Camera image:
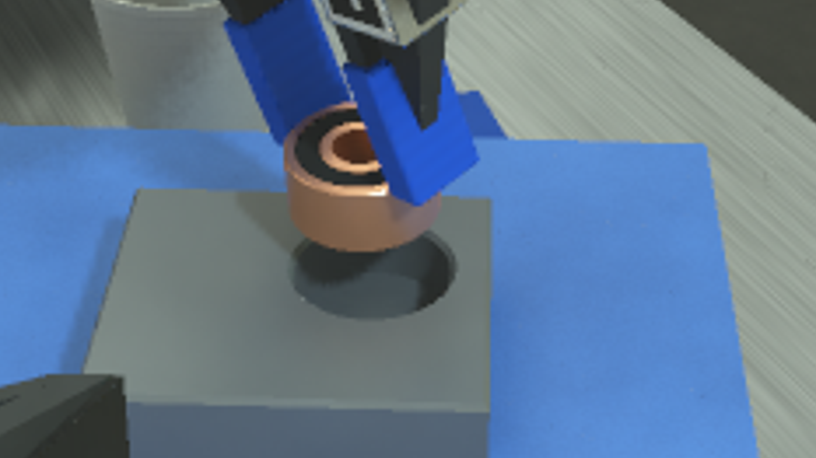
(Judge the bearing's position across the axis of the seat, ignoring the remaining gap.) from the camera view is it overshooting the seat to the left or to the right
to the left

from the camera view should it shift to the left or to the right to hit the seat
to the right

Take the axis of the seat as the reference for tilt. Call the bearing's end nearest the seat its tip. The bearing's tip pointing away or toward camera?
away

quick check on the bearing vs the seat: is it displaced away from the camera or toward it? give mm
away from the camera, 6 mm

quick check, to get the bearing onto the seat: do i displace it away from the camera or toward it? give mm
toward the camera, 6 mm

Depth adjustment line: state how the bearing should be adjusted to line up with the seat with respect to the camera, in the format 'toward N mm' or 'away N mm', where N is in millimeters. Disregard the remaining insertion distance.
toward 6 mm
